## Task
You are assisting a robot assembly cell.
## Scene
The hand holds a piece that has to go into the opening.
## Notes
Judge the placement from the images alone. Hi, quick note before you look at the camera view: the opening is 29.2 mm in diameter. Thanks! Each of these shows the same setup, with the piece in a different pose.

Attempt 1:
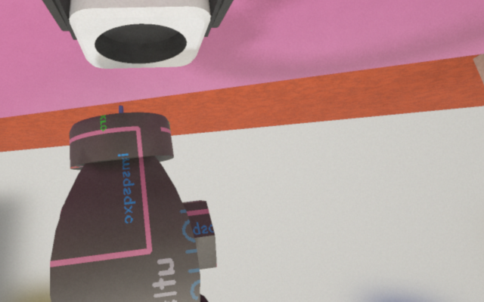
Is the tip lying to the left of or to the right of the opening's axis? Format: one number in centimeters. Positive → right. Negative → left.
-0.7
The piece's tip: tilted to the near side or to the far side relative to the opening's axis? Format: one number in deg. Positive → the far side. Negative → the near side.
1
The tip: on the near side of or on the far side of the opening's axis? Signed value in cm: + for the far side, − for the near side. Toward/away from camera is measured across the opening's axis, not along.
0.1
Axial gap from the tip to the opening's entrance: 2.5 cm

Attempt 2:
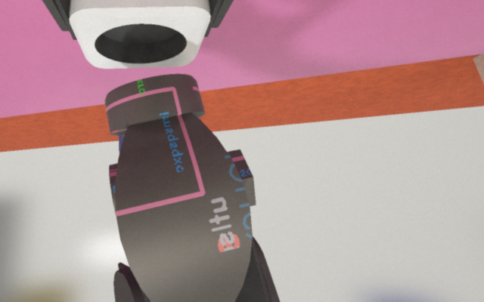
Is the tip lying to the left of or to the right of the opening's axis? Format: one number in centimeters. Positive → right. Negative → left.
0.2
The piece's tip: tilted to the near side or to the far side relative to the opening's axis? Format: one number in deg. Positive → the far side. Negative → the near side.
-4
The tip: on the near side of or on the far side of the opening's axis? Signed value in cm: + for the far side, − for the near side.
0.1
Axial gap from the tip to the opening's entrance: 1.4 cm

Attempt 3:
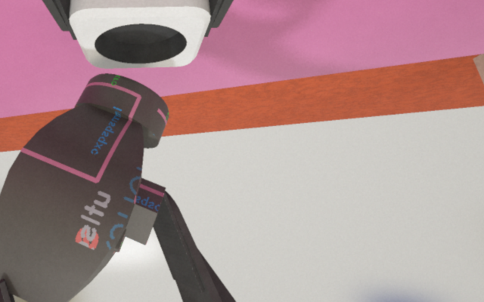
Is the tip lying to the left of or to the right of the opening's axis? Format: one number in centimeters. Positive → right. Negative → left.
-0.4
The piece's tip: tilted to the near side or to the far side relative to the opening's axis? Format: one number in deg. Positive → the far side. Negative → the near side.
9
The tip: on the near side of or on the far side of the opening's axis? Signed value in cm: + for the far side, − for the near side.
1.0
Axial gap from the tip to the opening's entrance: 1.4 cm

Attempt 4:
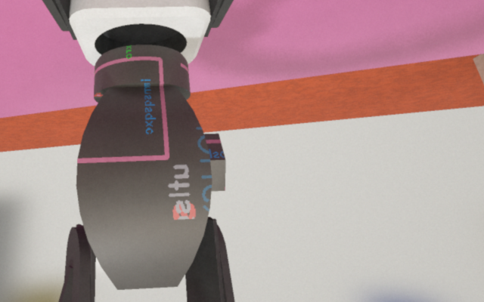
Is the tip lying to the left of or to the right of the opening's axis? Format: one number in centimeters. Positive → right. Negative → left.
0.0
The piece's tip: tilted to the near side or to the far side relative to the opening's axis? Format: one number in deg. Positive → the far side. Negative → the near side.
0
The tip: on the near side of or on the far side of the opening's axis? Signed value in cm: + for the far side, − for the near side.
0.0
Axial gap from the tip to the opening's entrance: 0.6 cm

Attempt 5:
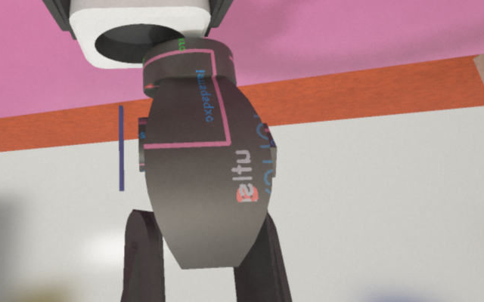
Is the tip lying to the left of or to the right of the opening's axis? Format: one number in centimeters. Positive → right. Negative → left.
1.4
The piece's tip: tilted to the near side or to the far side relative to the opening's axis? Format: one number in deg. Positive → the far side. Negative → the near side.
0
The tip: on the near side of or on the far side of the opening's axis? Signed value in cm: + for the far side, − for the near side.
0.3
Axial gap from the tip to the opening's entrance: 0.3 cm

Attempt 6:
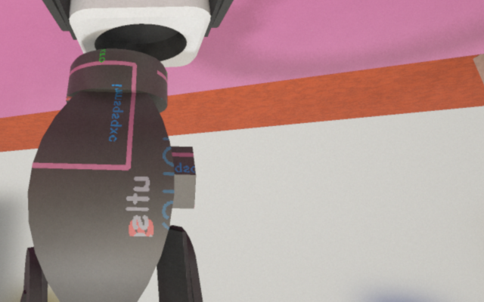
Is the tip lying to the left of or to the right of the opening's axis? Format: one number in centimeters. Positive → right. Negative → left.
-0.7
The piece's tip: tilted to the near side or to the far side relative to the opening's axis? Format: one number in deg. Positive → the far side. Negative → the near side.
2
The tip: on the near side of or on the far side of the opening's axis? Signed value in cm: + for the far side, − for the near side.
-0.2
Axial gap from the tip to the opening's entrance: 0.9 cm

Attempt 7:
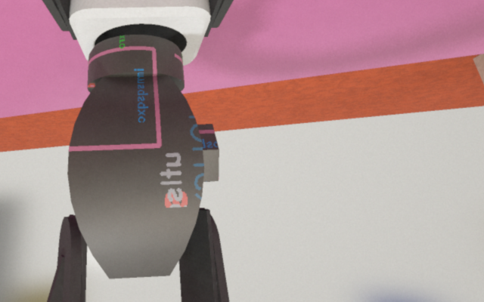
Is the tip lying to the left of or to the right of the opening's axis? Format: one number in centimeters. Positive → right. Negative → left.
-0.2
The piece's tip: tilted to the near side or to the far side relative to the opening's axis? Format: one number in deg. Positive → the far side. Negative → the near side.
0
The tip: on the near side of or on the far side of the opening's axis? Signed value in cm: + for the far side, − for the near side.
-0.1
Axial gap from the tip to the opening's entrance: 0.3 cm

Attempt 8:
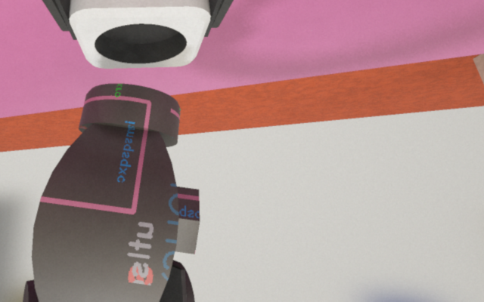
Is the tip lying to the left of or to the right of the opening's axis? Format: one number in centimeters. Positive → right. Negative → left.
-0.3
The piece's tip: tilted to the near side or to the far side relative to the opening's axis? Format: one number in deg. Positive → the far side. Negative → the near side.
3
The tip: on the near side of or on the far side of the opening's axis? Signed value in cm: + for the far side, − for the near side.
0.2
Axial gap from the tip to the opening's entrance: 1.7 cm
